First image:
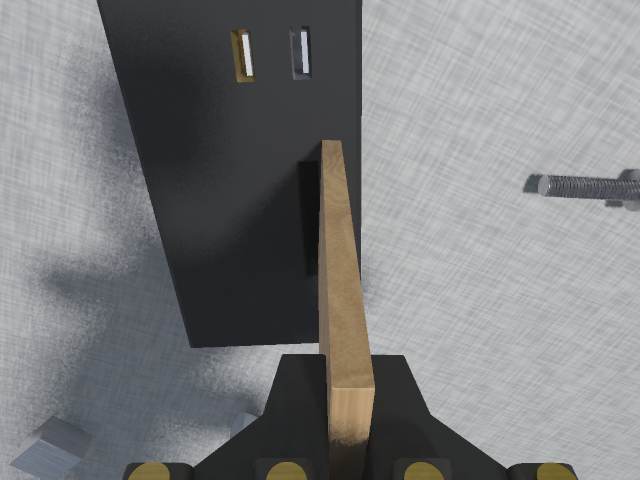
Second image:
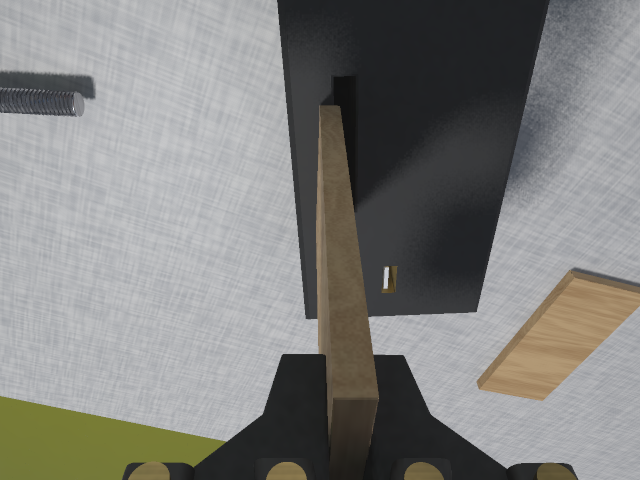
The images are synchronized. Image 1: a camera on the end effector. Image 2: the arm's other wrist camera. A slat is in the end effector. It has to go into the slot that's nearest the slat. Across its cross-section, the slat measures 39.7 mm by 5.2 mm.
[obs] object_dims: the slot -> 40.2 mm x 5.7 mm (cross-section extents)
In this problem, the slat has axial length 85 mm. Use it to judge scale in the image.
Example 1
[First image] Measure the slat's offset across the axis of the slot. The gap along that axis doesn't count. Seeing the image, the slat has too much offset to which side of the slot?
The right
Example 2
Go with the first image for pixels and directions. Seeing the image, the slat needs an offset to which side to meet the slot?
The left
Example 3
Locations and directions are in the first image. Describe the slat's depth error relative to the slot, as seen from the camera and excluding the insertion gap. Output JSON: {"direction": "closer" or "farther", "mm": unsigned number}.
{"direction": "closer", "mm": 7}
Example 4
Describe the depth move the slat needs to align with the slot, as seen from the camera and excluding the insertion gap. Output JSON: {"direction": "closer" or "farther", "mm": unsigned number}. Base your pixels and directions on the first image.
{"direction": "farther", "mm": 7}
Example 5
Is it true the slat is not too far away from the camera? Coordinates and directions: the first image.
Yes
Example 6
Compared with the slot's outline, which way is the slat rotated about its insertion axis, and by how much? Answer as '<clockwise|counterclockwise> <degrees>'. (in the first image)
clockwise 4
